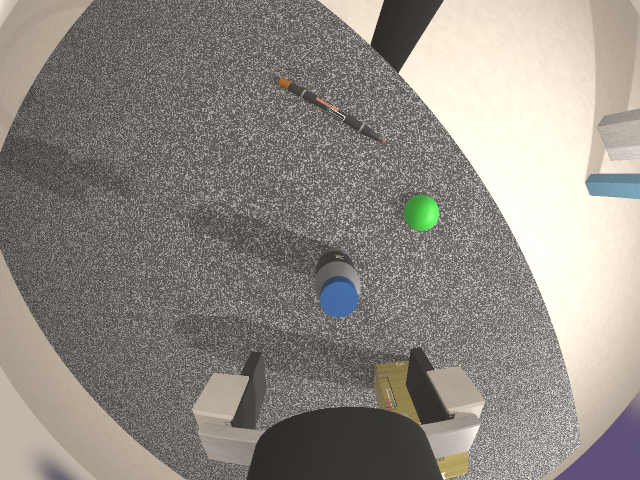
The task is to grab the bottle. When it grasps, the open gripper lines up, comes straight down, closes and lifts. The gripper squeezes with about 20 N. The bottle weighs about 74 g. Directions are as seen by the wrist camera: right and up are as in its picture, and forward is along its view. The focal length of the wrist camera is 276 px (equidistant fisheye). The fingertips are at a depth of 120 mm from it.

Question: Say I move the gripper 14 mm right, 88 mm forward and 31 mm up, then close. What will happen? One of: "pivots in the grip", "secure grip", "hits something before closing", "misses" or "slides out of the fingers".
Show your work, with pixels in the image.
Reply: Open fingertips: [303, 281] and [392, 278]
Their height above the table: 88 mm
Way in: clear.
The fingers overlap it by 13 mm from their tips.
Width at the pads: 28 mm
Once gripped, the pads press on it head-on.
Weight: about 74 g
Center of mass: [336, 278], 8 mm horizontally from the middle of where it's gripped
The pads can hold that.
Answer: secure grip
